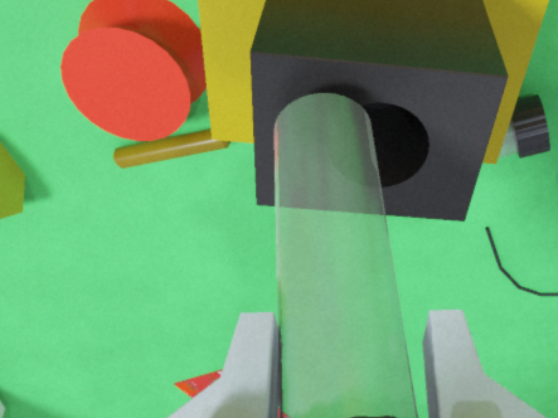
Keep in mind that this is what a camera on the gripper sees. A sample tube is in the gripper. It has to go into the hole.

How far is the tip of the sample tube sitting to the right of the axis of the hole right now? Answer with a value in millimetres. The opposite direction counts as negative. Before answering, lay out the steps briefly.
Tip at [322, 129], hole at [378, 147]
Gap along the axis ≈ 5.0 mm
Pushed straight in, it lands at [324, 116]
Its miss has a component of 55.6 px to the left
Scale that way ≈ 4.41 px/mm
Offset = 55.6 / 4.41 = 12.6 mm
Final answer: -12.6
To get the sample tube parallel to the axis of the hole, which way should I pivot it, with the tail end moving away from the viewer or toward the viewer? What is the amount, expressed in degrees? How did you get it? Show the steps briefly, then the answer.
Tip at [322, 129]
50 mm back along its center line: [341, 334]
If it were straight, that would be at [305, 308]
The difference has a component of 29.3 px away from the viewer
At about 3.87 px/mm, that's 29.3 / 3.87 = 7.6 mm
Its tail end leans asin(7.6 / 50) = 9° that way, so its tip points toward the viewer
Final answer: toward, 9°
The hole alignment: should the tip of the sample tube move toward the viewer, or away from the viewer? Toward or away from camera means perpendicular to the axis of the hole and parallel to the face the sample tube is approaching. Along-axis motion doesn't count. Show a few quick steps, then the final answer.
Tip at [322, 129], hole at [378, 147]
Gap along the axis ≈ 5.0 mm
Pushed straight in, it lands at [324, 116]
Its miss has a component of 28.8 px toward the viewer
Scale that way ≈ 3.77 px/mm
Offset = 28.8 / 3.77 = 7.6 mm
Final answer: away
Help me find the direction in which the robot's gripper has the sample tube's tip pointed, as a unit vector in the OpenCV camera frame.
[-0.10, -0.81, 0.58]
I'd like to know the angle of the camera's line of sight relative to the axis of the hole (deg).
35°
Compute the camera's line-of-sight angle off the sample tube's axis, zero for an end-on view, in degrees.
42°
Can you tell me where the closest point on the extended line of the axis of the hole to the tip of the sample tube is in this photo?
[378, 160]
